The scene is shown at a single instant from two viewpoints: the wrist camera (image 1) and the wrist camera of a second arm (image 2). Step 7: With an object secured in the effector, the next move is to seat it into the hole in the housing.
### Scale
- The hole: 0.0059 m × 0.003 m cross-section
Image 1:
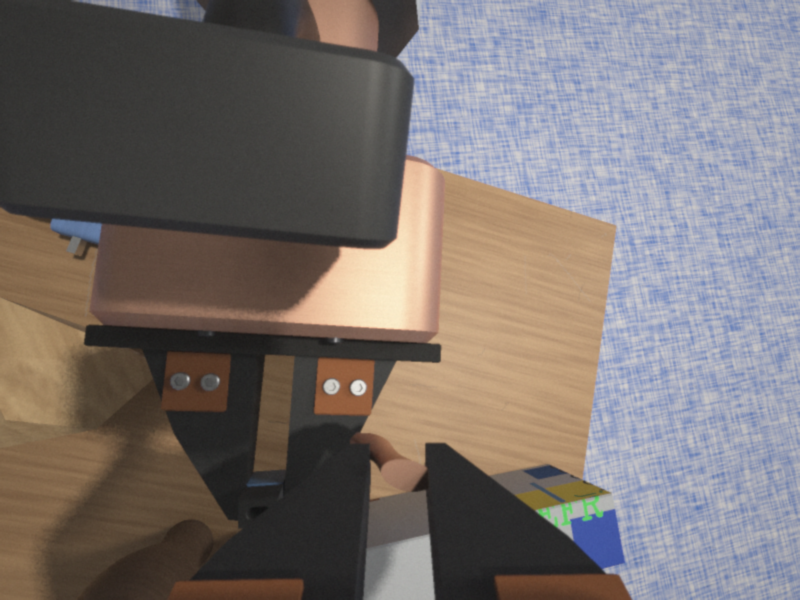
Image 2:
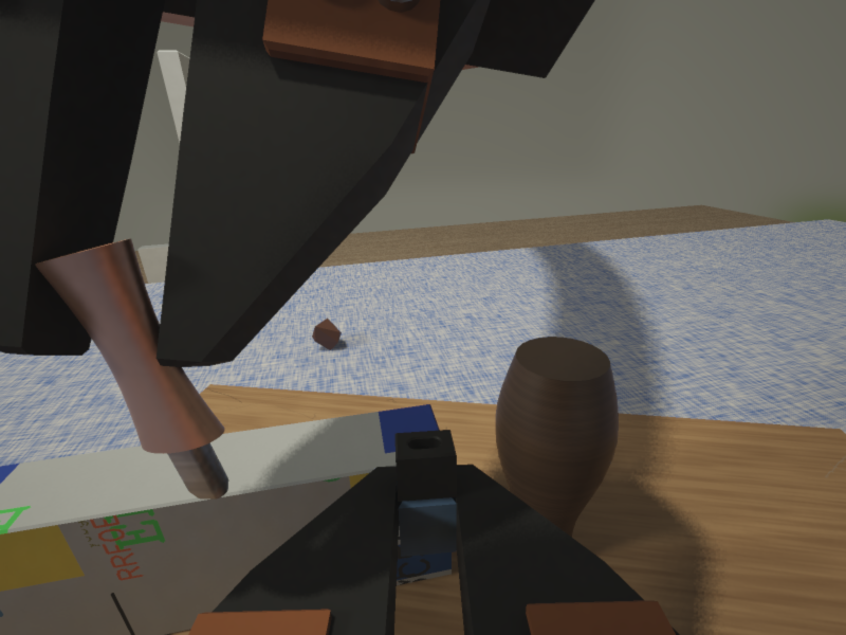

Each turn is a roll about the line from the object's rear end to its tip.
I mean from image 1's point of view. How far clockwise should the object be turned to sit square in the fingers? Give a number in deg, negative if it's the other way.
-20

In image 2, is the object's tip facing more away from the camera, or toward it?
away

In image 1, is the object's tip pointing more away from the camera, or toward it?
away
